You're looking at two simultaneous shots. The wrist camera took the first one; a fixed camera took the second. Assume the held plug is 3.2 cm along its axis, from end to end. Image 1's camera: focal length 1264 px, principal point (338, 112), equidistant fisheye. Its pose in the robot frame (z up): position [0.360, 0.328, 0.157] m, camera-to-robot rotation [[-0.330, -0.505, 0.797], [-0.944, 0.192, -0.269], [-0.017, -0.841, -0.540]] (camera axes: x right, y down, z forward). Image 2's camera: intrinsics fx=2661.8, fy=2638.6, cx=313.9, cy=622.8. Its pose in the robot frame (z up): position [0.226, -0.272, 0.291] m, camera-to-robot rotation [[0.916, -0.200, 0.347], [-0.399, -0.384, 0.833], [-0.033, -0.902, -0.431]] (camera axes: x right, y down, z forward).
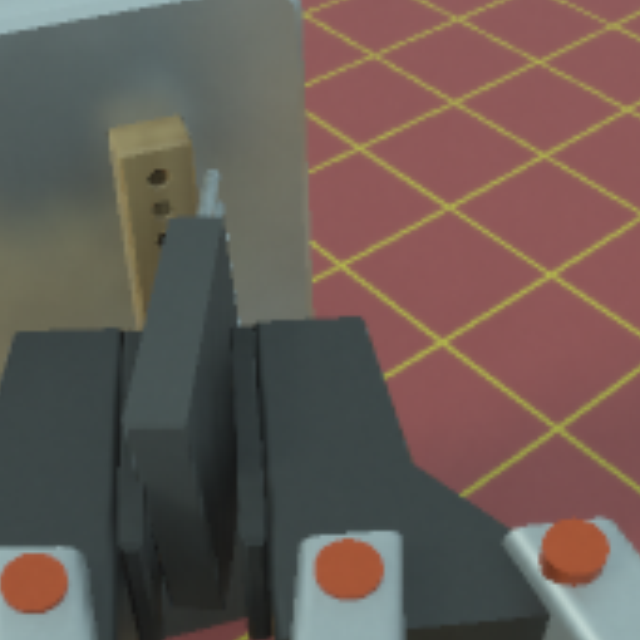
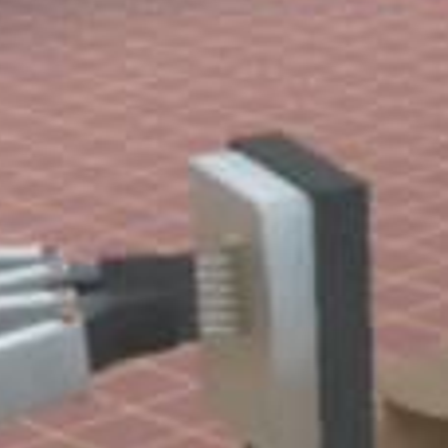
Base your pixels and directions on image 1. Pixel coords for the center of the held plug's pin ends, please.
(223, 251)

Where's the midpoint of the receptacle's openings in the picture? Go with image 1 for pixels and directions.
(168, 256)

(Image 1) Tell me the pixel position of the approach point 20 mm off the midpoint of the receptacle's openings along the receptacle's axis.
(225, 403)

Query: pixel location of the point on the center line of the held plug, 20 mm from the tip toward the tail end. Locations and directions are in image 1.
(197, 407)

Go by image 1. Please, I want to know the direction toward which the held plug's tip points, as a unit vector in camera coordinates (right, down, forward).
[0.04, -0.54, 0.84]

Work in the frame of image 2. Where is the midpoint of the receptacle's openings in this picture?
(227, 287)

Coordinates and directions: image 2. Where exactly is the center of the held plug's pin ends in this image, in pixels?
(233, 295)

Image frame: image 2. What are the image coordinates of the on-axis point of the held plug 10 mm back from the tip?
(192, 297)

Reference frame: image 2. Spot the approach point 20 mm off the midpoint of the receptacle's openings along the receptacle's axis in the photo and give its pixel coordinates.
(151, 300)

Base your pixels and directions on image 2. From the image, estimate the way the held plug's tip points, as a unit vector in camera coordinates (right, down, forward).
[1.00, -0.05, 0.02]

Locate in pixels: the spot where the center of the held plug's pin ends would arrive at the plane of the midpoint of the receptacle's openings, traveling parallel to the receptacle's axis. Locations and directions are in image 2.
(235, 295)

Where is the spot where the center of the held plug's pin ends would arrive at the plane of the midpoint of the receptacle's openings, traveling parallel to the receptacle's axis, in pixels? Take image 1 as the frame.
(222, 248)

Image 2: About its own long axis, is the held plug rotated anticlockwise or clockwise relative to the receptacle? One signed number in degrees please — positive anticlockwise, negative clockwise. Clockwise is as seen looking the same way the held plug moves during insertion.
2.6

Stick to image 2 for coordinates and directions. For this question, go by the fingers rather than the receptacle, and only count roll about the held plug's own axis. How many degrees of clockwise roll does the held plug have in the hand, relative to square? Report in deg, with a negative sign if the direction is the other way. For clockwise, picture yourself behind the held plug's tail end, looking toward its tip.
-4.1

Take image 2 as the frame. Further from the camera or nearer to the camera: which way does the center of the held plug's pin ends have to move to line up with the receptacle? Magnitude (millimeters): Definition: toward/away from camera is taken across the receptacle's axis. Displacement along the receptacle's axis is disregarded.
5 mm further

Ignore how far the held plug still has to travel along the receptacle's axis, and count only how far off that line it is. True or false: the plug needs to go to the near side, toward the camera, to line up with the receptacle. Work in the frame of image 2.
False

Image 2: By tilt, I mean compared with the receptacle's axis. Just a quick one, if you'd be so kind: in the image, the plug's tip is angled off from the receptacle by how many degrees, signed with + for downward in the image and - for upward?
+7.0°

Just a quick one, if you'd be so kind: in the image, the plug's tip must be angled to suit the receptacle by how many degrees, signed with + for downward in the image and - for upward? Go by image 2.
-7.0°

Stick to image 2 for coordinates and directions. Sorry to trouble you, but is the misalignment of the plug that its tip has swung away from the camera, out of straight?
No

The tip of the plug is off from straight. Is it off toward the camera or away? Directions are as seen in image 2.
toward
